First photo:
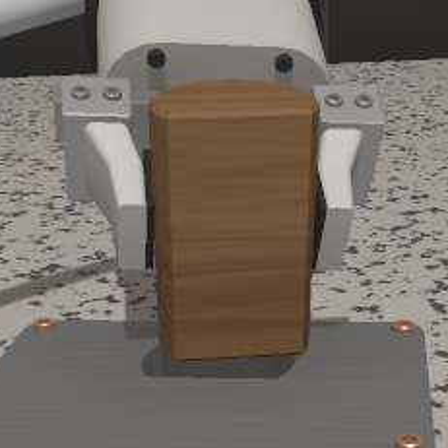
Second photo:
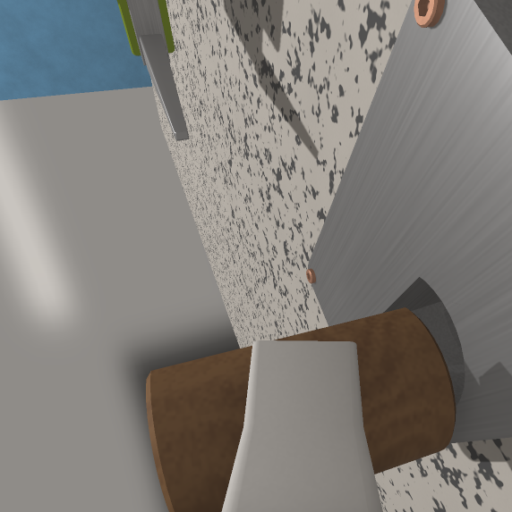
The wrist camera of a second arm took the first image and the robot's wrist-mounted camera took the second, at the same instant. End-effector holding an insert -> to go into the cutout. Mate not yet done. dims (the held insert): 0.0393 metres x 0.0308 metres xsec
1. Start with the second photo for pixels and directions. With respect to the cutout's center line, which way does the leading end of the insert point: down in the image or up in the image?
down

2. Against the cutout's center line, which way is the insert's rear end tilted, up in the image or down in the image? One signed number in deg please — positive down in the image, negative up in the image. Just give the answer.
-4

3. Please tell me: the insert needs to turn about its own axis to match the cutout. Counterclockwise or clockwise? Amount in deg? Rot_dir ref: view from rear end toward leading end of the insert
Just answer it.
clockwise, 14 degrees

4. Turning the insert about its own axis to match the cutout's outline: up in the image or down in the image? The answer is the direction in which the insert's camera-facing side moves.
down

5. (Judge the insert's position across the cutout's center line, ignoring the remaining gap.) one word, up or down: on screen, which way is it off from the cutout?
down

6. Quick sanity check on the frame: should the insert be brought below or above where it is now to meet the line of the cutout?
Above

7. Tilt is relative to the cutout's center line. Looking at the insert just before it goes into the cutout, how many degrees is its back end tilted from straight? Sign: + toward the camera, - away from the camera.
-3°

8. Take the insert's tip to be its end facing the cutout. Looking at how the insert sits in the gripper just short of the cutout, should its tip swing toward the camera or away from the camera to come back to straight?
Its tip should swing 3° away from the camera.
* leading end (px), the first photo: (234, 340)
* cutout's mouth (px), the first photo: (218, 359)
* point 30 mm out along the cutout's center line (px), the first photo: (212, 245)
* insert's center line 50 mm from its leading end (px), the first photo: (234, 148)
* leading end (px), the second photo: (411, 375)
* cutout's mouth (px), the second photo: (410, 341)
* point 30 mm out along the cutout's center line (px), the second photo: (304, 378)
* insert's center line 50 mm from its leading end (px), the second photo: (220, 431)
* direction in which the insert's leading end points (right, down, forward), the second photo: [0.95, -0.23, 0.23]
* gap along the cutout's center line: 2.0 mm
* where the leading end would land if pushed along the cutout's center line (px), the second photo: (418, 372)
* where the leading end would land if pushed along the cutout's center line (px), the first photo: (234, 347)
